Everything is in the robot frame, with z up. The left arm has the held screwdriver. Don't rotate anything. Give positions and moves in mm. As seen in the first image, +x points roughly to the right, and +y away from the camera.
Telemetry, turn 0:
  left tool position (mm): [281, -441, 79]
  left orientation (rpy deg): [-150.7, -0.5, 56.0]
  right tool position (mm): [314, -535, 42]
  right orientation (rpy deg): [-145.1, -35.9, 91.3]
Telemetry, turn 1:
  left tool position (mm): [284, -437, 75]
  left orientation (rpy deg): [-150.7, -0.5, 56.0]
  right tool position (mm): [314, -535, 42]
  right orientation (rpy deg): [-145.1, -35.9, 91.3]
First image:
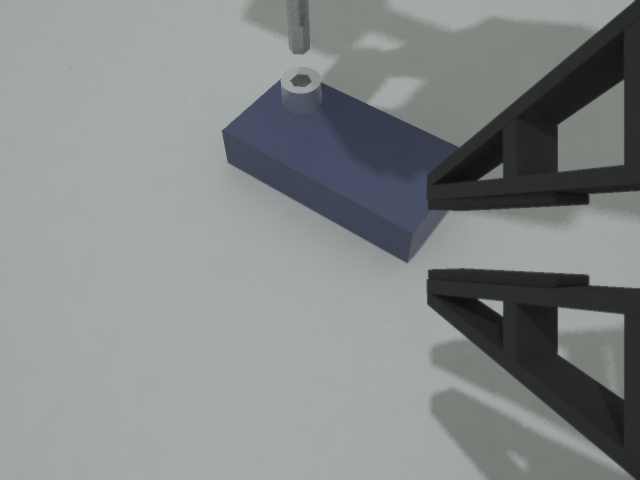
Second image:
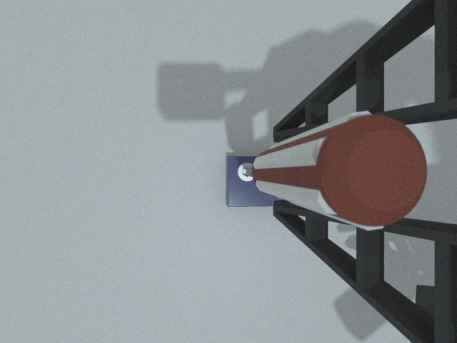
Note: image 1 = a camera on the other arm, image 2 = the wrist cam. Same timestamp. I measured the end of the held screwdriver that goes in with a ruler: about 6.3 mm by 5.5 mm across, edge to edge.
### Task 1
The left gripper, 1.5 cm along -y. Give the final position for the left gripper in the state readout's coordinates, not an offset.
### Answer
[284, -452, 75]
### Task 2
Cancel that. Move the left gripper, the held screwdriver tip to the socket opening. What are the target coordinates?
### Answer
[284, -437, 64]
